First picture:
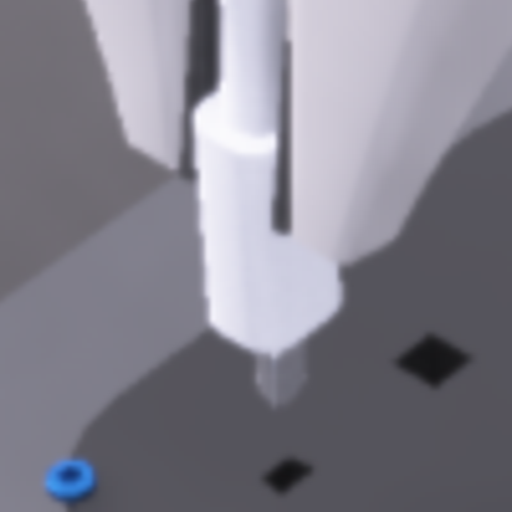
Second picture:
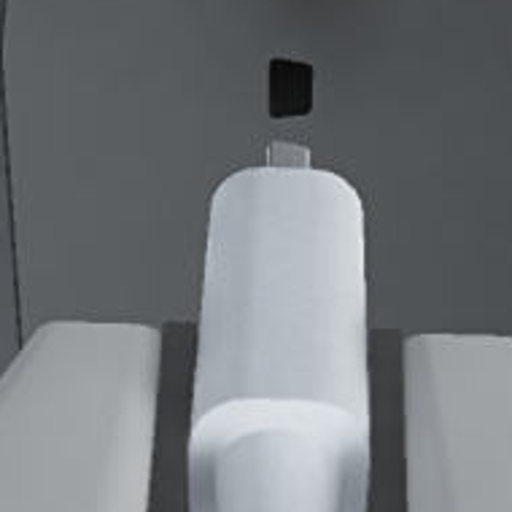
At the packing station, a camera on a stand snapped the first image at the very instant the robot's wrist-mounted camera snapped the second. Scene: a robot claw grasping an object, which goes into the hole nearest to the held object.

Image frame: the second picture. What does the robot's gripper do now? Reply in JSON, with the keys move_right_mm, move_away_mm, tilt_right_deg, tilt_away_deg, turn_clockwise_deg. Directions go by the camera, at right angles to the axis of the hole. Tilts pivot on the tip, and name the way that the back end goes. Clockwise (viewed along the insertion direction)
{"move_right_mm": 0.0, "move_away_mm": 0.0, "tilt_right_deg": 0, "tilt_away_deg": 0, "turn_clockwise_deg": 0}
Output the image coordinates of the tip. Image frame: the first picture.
[281, 400]
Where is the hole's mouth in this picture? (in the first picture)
[286, 474]
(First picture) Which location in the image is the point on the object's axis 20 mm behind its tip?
[270, 231]
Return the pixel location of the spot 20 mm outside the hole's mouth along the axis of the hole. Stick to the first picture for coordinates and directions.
[275, 310]
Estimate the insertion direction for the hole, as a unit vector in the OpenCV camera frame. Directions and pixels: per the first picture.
[0.01, 0.74, 0.68]
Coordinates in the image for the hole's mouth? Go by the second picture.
[290, 88]
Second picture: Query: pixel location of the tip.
[288, 155]
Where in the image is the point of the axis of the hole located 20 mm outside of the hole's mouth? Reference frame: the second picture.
[285, 244]
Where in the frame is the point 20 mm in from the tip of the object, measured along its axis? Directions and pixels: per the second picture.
[283, 331]
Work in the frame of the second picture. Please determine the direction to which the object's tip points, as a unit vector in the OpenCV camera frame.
[-0.02, -0.61, 0.79]
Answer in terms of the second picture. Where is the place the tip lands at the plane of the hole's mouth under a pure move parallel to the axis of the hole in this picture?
[290, 88]
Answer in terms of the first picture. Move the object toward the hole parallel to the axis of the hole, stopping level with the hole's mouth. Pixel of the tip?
[286, 474]
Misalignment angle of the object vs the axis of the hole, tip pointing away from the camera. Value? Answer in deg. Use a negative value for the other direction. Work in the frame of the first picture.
0
